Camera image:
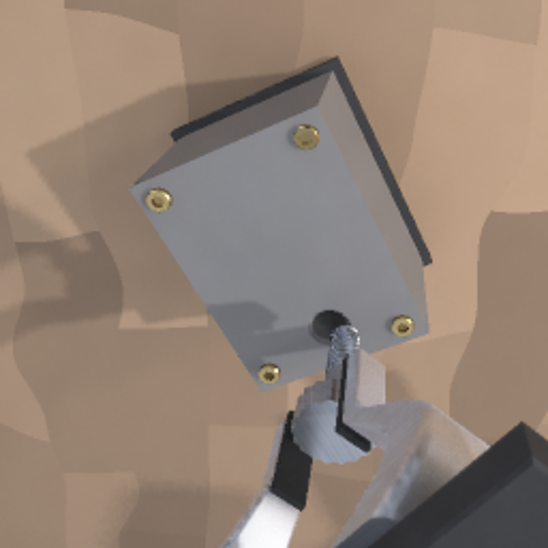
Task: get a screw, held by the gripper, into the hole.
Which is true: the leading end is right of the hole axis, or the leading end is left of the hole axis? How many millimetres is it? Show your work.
Leading end at (345, 336), hole at (329, 327)
Gap along the axis ≈ 1.9 mm
Pushed straight in, it lands at (345, 332)
Its miss has a component of 16.8 px right
Scale that way ≈ 3.75 px/mm
Offset = 16.8 / 3.75 = 4.5 mm
=> Right, 4.5 mm

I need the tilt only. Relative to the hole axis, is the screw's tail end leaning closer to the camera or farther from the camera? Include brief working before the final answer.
Leading end at (345, 336)
30 mm back along its center line: (336, 426)
If it were straight, that would be at (336, 421)
The difference has a component of 5.2 px farther from the camera
At about 3.52 px/mm, that's 5.2 / 3.52 = 1.5 mm
Its tail end leans asin(1.5 / 30) = 3° that way, so its leading end points closer to the camera
=> Farther

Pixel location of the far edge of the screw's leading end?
(343, 347)

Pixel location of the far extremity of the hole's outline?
(327, 341)

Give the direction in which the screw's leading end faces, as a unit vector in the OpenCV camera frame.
[0.01, -0.43, 0.90]

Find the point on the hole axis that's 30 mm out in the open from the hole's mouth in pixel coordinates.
(316, 409)
